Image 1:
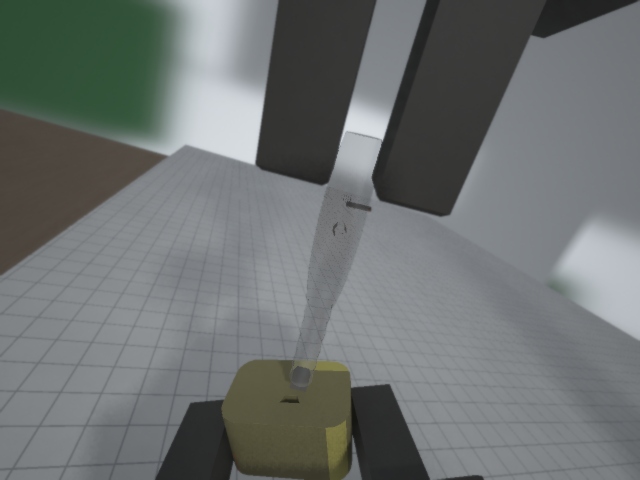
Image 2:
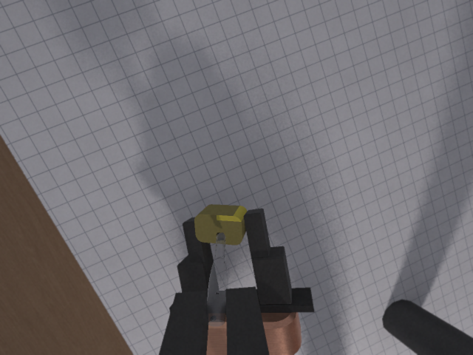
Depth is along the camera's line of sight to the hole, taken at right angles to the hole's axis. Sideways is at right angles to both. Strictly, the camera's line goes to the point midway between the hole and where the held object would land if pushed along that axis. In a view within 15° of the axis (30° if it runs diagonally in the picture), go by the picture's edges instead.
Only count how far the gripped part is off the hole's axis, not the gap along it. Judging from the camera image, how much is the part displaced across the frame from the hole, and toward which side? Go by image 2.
0.9 mm toward the right
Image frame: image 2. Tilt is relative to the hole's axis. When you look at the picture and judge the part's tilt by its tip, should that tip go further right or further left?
The tip should go further right.
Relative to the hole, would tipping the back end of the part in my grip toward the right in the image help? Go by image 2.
No
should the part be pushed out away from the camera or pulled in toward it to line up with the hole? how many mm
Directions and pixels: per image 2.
pushed out away from the camera, 2.8 mm
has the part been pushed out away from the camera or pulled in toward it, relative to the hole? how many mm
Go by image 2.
pulled in toward the camera, 2.8 mm
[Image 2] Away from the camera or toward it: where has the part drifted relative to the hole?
Toward it
